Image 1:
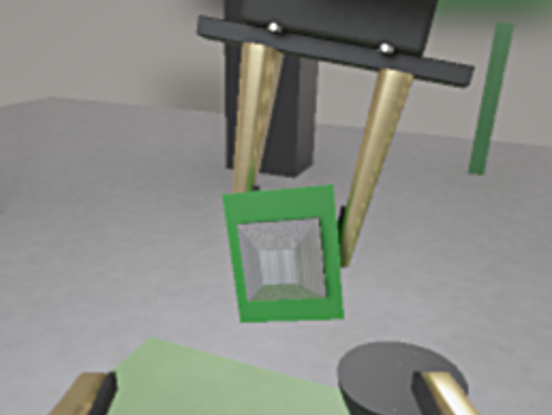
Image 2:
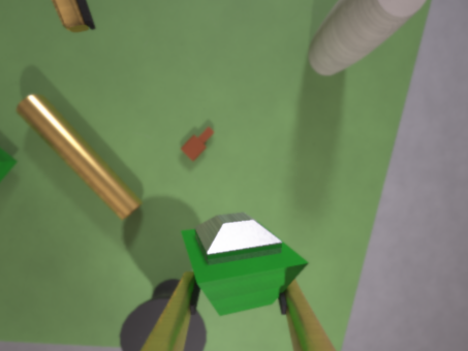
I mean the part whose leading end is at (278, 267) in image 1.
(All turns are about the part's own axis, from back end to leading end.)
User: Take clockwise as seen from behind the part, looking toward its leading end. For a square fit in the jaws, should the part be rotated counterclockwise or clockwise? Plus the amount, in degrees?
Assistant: 18° counterclockwise

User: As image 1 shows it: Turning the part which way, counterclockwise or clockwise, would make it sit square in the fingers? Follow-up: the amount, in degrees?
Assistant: 18° clockwise
